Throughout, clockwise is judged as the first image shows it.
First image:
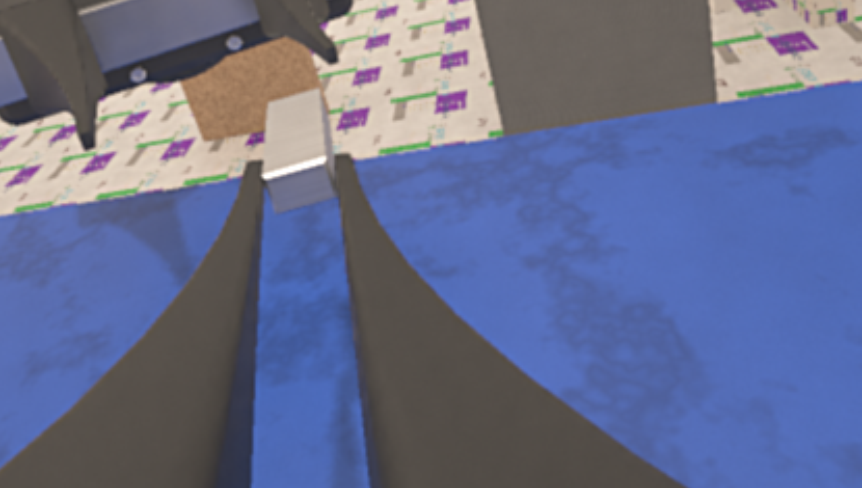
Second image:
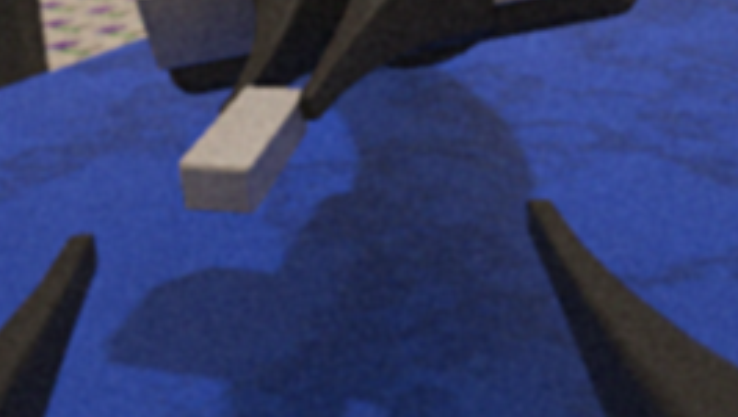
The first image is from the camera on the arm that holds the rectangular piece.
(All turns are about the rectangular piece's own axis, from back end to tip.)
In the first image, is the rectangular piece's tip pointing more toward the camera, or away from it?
away

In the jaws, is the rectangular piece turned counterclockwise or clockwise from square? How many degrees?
counterclockwise, 13°

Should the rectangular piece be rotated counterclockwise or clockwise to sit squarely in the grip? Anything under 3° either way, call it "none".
clockwise
